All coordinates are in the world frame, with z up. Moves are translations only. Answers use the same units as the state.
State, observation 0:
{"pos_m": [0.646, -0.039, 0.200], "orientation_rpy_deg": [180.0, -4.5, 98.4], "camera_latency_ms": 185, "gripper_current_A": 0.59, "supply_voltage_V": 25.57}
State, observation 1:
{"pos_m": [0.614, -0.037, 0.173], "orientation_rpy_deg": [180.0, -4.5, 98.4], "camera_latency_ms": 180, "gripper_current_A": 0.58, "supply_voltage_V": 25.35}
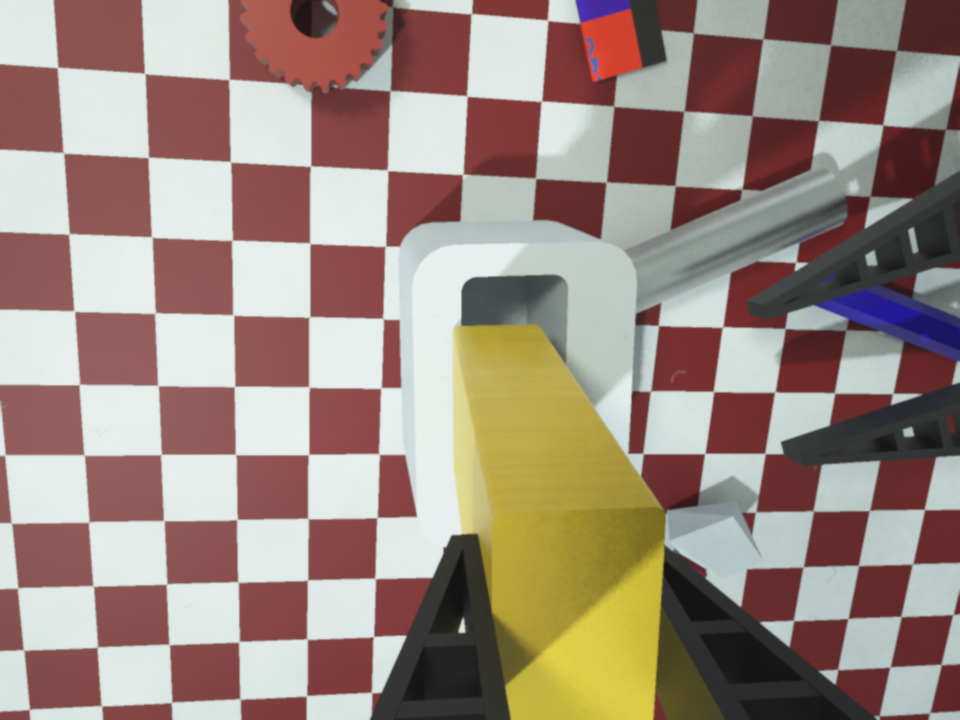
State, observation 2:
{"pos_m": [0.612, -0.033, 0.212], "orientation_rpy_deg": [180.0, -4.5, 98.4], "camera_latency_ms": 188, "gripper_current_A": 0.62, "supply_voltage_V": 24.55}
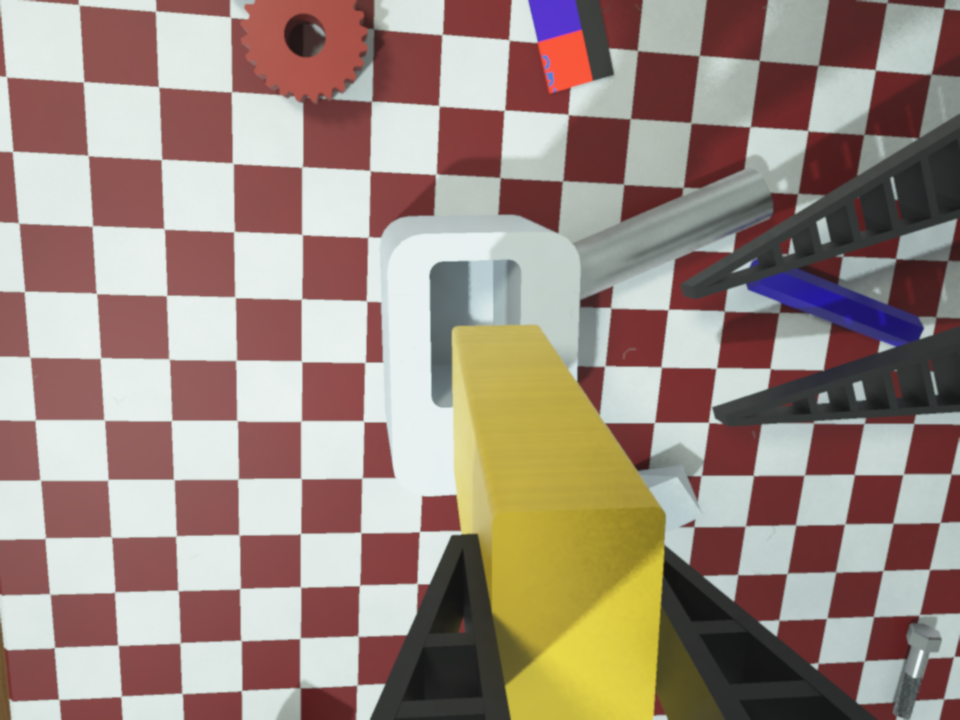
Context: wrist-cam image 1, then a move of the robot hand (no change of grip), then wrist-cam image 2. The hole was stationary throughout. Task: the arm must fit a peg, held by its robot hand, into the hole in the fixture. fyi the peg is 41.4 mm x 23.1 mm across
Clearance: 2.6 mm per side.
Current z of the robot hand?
0.212 m

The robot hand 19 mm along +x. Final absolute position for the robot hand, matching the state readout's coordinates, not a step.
[0.631, -0.033, 0.212]

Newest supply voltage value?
24.55 V
